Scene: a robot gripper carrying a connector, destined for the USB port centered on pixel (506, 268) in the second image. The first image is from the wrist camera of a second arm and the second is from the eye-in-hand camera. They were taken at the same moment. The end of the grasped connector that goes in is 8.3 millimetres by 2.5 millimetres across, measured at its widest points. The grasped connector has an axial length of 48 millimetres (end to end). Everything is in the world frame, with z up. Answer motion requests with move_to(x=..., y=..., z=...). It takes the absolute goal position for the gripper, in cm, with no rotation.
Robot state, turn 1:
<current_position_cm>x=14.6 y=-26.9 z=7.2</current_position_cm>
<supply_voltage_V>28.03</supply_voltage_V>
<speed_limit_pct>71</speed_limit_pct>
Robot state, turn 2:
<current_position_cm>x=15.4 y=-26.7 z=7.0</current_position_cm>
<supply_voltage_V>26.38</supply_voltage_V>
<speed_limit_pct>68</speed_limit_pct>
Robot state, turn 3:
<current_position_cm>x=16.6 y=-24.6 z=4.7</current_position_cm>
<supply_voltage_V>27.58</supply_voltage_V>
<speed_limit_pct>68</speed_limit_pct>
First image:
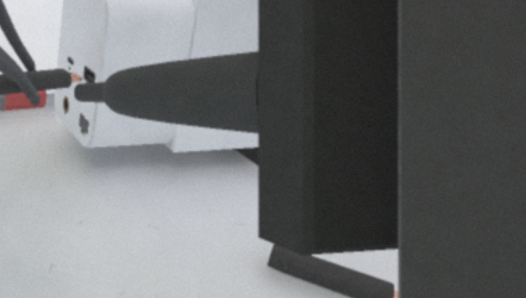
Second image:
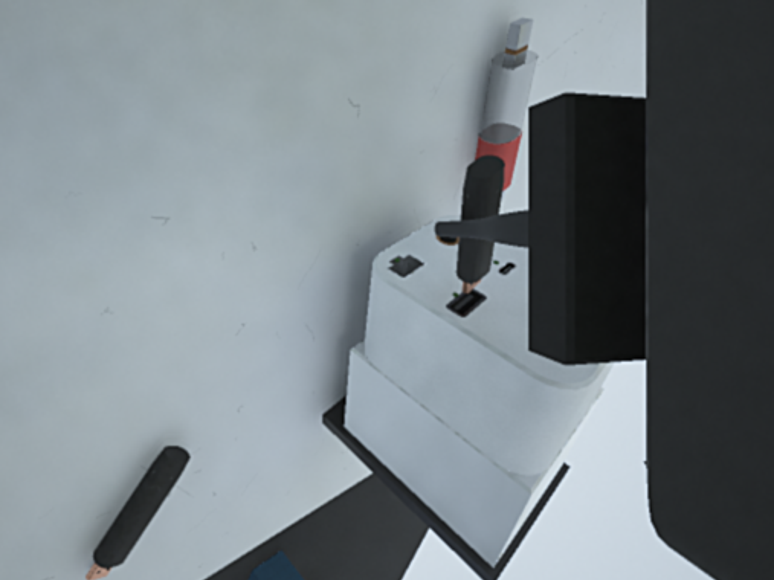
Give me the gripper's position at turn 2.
x=15.4 y=-26.7 z=7.0
